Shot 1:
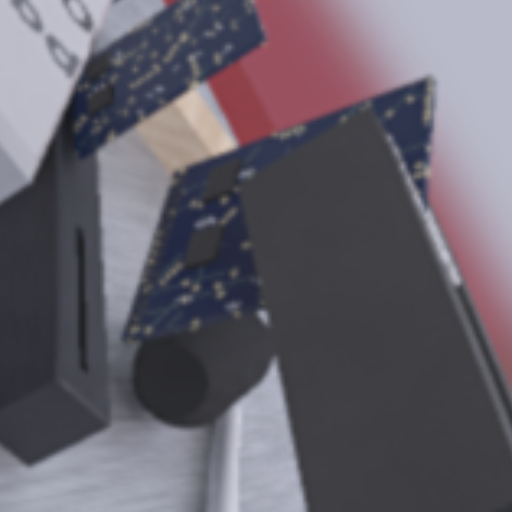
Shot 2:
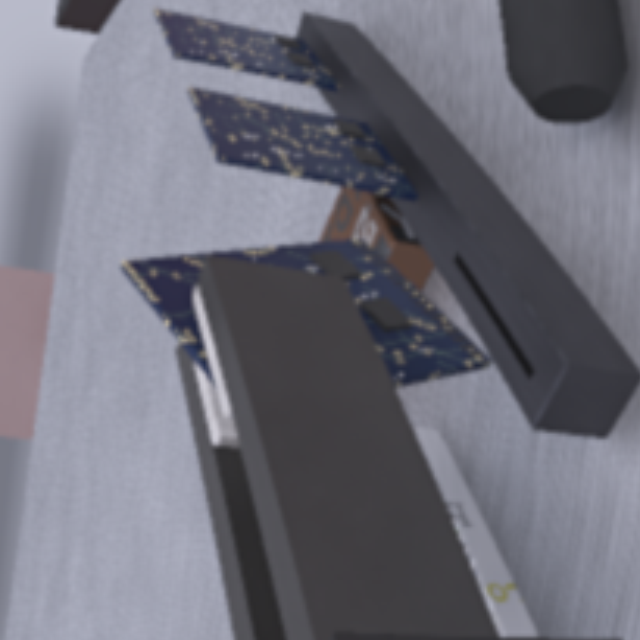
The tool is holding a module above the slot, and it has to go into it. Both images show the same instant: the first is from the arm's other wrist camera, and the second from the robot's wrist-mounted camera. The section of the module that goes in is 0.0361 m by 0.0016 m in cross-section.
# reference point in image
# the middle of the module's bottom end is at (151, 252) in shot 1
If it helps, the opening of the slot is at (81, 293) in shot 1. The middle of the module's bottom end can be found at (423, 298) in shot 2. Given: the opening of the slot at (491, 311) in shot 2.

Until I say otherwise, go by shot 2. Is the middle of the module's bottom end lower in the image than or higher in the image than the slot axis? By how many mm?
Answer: 0.0 mm

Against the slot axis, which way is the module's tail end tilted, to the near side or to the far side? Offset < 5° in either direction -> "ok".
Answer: Near side

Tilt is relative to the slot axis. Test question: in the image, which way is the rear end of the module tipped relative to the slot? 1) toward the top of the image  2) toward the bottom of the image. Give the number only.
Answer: 2
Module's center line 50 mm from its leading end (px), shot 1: (427, 163)
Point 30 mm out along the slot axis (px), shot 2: (341, 285)
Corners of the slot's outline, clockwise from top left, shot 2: (457, 251), (534, 370), (529, 380), (453, 260)
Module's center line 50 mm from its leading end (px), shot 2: (177, 334)
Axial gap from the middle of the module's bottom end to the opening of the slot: 14.2 mm
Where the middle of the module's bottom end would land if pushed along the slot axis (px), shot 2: (491, 310)
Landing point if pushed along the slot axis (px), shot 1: (81, 293)
